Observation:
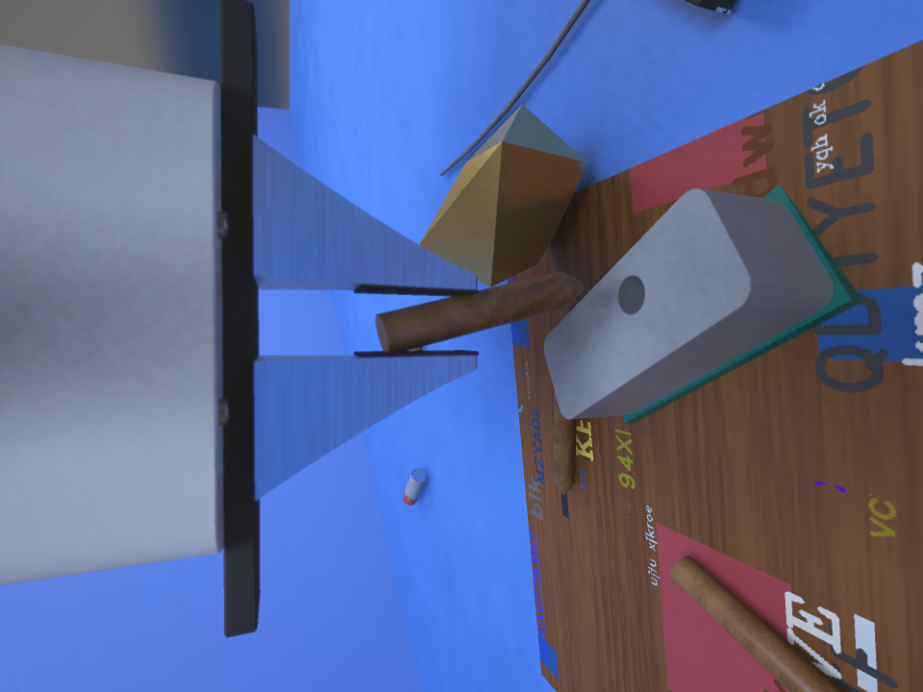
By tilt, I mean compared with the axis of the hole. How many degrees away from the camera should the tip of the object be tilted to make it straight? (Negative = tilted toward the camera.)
-1.9°
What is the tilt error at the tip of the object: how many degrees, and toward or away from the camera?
1.9° away from the camera
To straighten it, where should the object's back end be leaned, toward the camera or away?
It should be leaned away from the camera.
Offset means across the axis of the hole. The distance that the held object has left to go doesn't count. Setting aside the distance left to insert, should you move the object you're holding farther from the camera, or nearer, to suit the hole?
Farther
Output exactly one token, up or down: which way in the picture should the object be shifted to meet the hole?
down
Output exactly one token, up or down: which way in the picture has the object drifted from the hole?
up
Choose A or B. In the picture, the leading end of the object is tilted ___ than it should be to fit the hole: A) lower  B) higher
B
